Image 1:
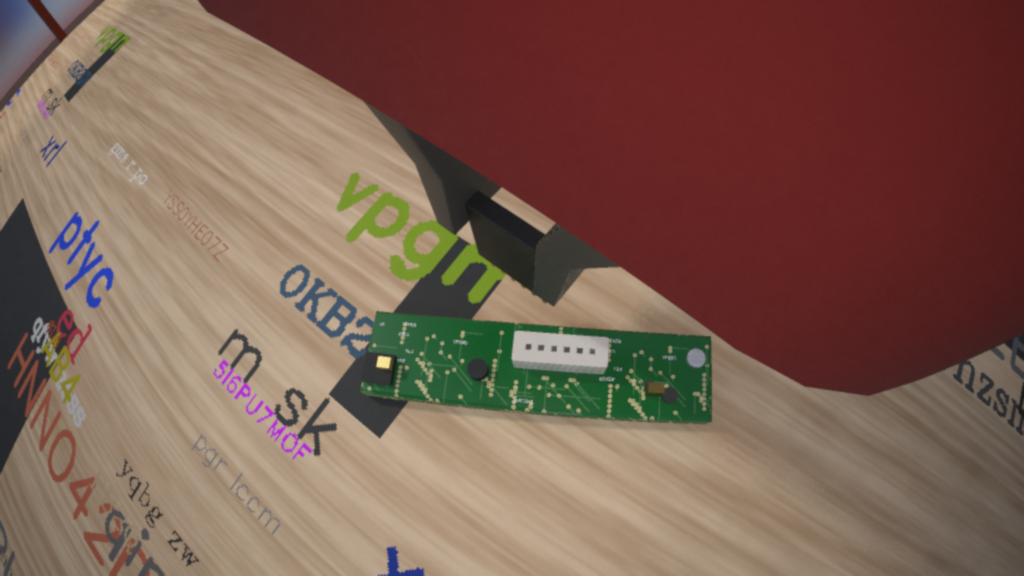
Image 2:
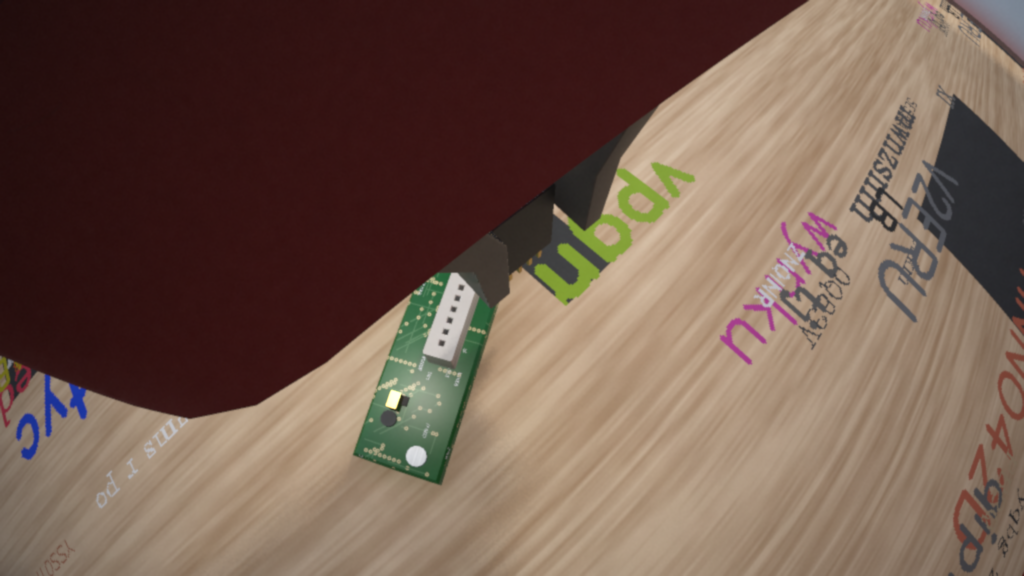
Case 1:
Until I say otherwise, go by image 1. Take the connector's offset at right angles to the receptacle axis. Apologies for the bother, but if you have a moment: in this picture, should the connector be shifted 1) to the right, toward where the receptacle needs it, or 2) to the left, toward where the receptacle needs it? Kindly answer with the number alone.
1

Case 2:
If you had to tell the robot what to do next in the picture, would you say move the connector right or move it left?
I'd say move it right.

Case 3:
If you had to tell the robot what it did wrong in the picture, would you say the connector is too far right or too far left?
I'd say it's too far left.

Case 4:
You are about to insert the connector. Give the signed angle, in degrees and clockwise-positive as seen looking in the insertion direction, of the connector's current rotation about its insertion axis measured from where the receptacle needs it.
+32.7°

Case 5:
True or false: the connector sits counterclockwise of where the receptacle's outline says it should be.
False.

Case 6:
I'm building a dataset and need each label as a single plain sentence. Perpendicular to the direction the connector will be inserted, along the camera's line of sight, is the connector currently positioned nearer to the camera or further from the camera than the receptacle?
It is positioned further from the camera.

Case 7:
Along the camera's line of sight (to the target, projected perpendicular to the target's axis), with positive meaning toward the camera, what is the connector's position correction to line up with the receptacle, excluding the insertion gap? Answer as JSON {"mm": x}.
{"mm": 16}

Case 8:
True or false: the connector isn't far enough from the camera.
False
